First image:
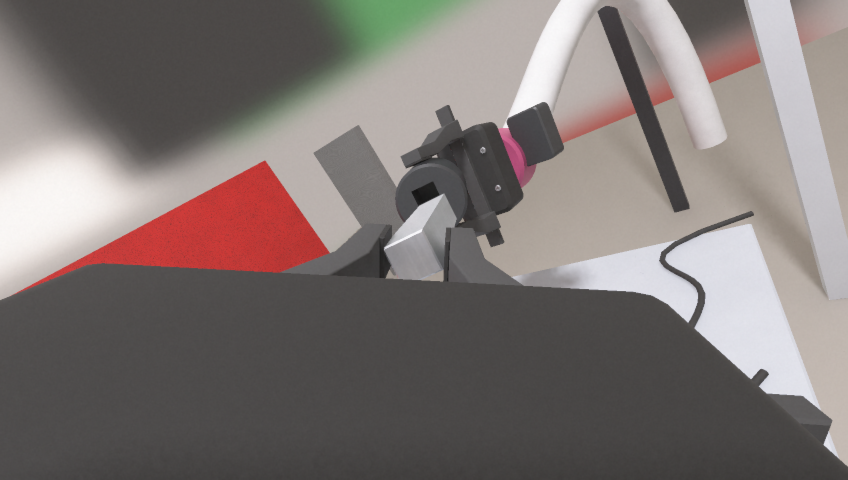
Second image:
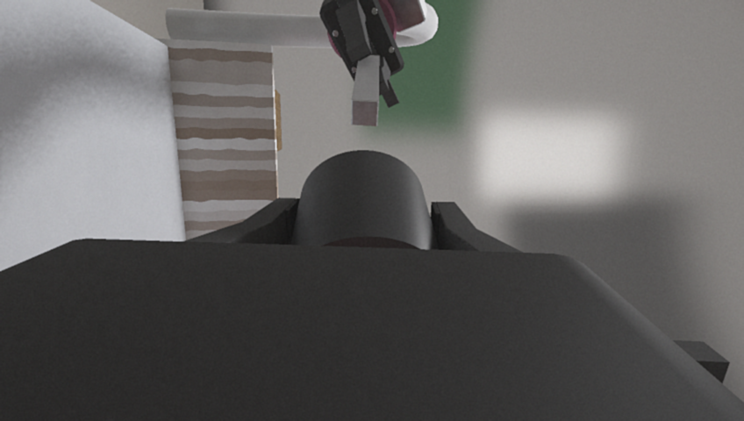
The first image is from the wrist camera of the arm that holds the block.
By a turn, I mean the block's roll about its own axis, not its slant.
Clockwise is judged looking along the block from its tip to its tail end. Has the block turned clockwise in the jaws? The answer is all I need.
yes

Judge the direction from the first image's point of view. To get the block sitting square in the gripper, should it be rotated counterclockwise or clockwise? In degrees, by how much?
clockwise, 28.9°

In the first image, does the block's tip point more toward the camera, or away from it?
away

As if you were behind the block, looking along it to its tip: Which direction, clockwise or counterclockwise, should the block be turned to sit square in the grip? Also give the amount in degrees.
clockwise, 28.9°
